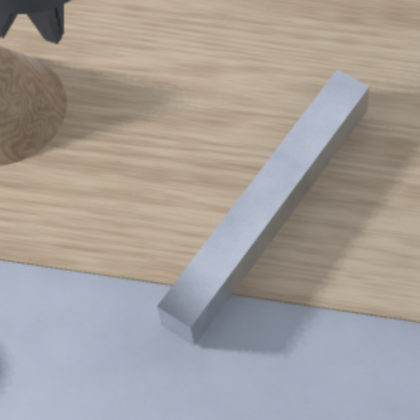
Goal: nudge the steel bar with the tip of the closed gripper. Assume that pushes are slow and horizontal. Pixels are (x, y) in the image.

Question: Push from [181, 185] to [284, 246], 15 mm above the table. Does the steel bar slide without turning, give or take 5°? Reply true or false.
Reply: false

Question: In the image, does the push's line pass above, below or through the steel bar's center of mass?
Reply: Below it

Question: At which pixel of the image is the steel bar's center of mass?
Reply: [268, 202]
